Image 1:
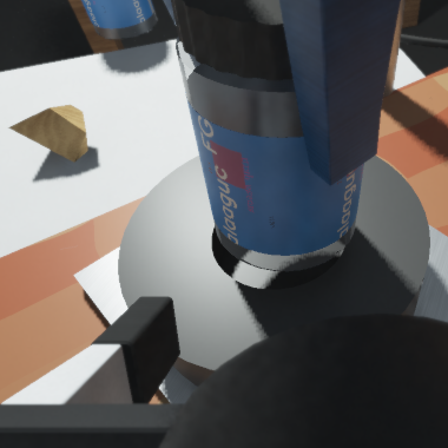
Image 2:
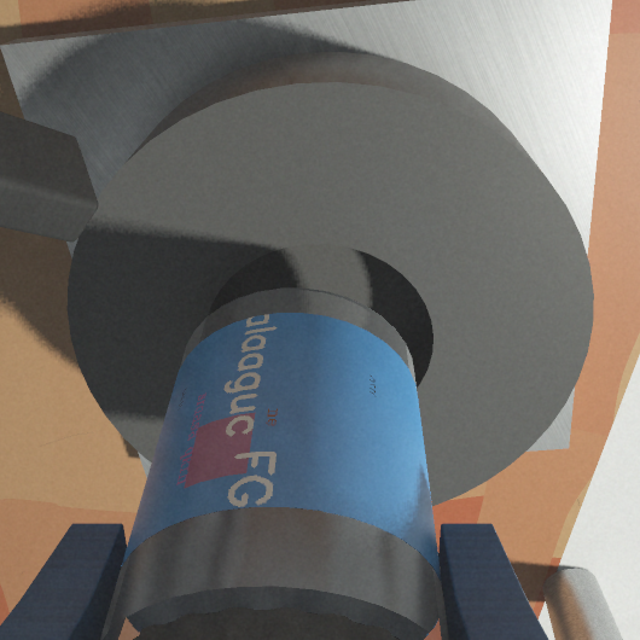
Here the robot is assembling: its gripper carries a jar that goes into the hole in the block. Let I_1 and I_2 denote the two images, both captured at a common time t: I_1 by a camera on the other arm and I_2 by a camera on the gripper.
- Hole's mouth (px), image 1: [279, 232]
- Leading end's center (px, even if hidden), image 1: [286, 221]
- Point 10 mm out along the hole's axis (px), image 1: [276, 216]
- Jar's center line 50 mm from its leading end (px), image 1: [282, 104]
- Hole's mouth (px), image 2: [319, 346]
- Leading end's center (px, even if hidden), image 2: [298, 375]
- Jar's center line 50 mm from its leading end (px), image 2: [283, 570]
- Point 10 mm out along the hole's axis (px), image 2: [318, 370]
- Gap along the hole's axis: 9.8 mm
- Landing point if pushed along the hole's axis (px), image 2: [301, 351]
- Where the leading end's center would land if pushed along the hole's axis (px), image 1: [289, 237]
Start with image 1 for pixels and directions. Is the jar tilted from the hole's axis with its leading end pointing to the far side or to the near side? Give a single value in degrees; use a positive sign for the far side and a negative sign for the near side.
-3
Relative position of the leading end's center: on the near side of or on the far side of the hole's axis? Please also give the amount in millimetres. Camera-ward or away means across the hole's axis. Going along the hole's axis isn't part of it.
Near side, 3.4 mm
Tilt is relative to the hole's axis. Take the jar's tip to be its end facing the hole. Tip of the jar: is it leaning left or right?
Left.
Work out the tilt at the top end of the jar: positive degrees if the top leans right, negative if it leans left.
+5°
